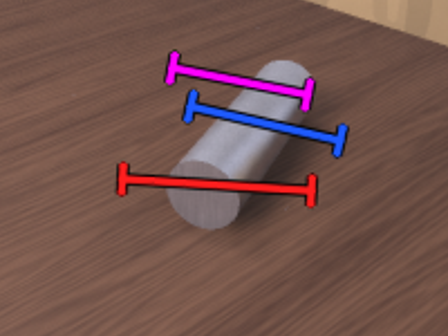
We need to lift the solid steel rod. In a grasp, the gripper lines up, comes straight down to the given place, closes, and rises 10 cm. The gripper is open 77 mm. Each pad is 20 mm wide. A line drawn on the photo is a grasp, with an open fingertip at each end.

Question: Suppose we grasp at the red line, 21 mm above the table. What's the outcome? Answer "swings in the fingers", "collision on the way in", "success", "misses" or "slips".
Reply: slips
